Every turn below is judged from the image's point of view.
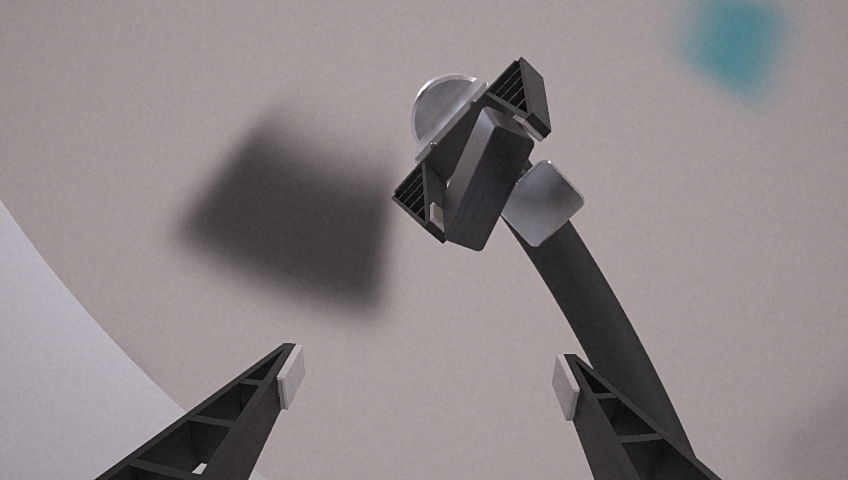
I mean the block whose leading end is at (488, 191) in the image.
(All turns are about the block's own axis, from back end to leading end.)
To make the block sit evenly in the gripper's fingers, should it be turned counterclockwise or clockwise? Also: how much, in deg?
20° clockwise
